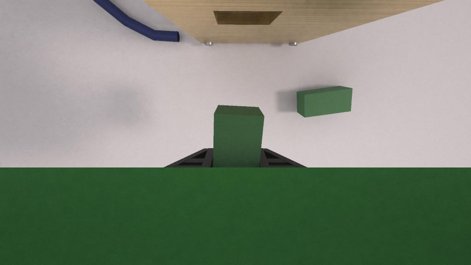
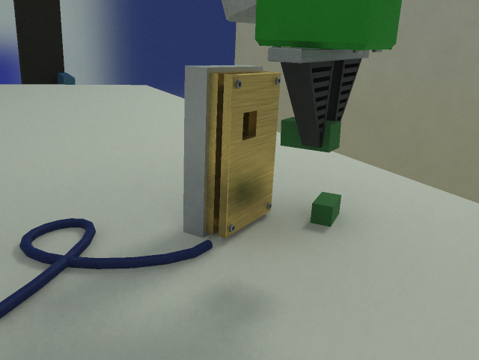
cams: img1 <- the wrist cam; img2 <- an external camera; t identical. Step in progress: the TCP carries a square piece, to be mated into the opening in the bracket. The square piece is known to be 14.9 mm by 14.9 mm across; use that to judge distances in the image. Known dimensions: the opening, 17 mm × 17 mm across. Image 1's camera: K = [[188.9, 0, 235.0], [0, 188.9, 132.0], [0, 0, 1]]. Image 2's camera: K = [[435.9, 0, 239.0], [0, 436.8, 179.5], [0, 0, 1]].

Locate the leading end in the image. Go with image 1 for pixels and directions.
[238, 109]

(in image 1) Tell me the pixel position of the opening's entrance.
[245, 18]

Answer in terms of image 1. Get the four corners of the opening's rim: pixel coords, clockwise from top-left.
[213, 10], [282, 11], [269, 24], [217, 24]

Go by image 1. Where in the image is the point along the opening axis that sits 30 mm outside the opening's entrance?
[243, 119]

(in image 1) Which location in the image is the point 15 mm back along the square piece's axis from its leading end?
[236, 151]

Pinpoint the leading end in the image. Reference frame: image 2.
[286, 130]

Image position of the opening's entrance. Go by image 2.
[249, 125]

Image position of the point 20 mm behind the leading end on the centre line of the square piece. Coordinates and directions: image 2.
[318, 134]

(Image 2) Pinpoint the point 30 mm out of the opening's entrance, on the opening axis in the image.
[293, 131]

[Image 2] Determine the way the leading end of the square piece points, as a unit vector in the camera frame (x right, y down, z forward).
[-0.83, -0.17, 0.54]

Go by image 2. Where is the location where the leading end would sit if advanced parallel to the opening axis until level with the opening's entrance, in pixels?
[248, 125]

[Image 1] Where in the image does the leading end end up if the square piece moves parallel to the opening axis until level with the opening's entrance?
[239, 18]

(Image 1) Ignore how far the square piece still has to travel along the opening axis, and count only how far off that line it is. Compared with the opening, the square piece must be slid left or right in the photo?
Right

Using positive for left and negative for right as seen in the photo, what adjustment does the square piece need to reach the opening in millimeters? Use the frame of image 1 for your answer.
-1.8 mm

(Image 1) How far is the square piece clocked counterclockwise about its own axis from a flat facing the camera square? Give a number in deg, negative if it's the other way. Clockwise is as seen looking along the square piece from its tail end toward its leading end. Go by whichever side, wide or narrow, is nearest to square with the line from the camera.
-2

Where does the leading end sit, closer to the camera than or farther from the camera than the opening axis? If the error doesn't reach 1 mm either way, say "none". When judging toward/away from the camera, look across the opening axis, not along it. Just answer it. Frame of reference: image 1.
none

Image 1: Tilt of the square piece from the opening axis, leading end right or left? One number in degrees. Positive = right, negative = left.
3

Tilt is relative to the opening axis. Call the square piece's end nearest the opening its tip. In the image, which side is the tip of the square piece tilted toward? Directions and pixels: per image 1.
Right

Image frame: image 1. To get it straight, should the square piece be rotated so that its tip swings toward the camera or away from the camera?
Toward the camera

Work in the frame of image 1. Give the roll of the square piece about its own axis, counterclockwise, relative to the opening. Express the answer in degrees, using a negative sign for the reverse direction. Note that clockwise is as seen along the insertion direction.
2
